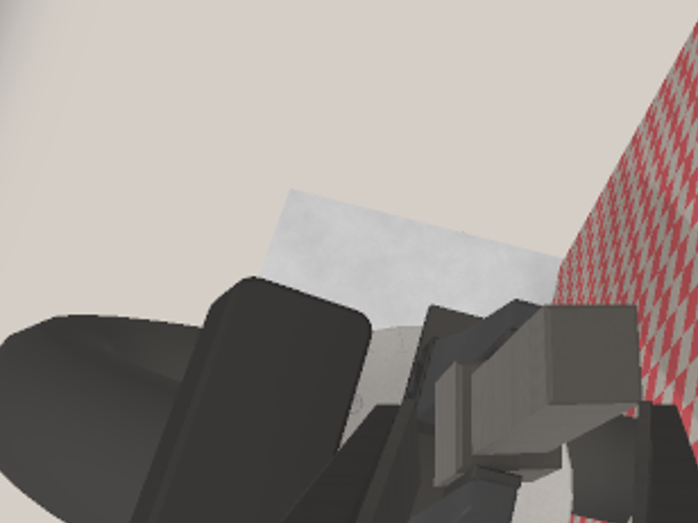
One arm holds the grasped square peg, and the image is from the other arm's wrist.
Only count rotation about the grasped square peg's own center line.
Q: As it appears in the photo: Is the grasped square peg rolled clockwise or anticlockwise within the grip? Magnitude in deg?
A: Anticlockwise, 15°
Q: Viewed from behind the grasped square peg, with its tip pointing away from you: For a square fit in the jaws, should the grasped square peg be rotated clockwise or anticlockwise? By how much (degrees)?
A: Anticlockwise, 15°
